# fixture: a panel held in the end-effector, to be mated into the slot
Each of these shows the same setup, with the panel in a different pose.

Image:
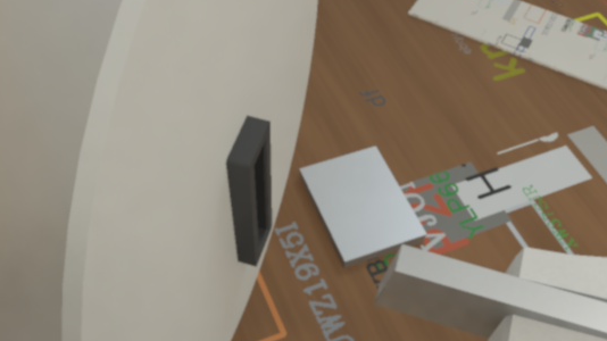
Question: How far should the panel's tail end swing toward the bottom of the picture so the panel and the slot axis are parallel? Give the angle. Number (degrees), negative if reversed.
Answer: -1
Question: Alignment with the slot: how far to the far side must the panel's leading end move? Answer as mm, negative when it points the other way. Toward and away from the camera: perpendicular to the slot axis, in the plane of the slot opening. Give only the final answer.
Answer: 4
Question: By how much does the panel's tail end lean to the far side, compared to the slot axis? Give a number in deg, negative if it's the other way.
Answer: 2
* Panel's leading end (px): [386, 277]
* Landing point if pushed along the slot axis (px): [248, 238]
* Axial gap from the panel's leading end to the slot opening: 30 mm

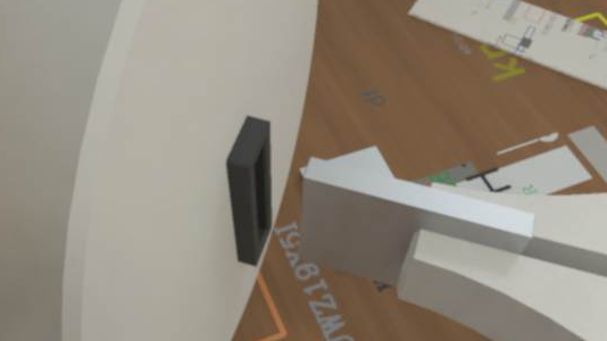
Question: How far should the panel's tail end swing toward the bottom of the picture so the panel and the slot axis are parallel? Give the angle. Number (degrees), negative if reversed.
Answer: 0
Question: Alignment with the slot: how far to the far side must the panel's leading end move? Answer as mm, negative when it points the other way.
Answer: 0
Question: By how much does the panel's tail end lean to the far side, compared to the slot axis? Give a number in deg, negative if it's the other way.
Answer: 0
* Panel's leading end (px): [303, 212]
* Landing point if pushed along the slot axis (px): [262, 201]
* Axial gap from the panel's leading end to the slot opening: 9 mm

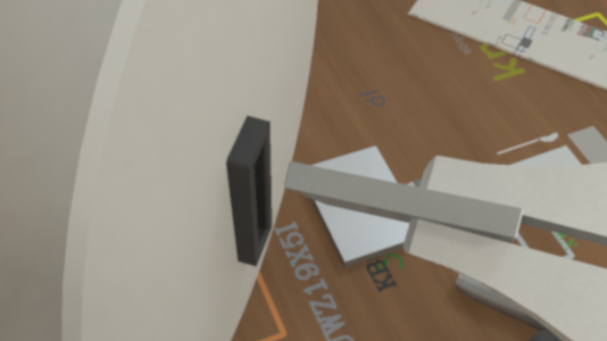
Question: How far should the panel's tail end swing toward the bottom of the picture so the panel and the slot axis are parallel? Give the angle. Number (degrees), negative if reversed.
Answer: 2
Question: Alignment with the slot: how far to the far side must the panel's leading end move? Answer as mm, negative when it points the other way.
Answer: -2
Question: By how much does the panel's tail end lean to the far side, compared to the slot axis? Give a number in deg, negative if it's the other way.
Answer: -10
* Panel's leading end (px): [309, 185]
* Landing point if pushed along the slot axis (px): [271, 175]
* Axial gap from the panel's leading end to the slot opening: 9 mm
